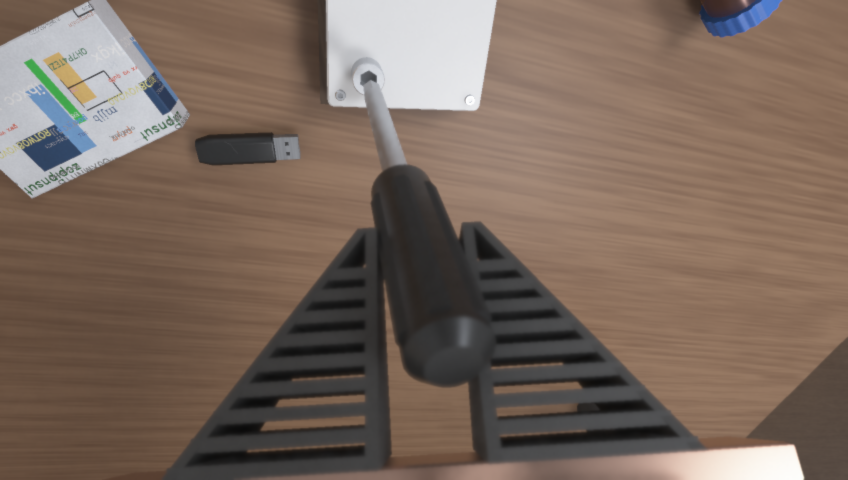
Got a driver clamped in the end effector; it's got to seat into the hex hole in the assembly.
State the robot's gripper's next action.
Turn the driver 8.1° clockwise, as seen from its back end. Then slide it straight in.
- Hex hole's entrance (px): (368, 80)
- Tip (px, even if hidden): (371, 88)
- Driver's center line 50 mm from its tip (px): (385, 138)
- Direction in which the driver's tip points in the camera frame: [-0.17, -0.56, 0.81]
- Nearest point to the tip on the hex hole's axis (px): (371, 89)
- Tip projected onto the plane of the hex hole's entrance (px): (368, 79)
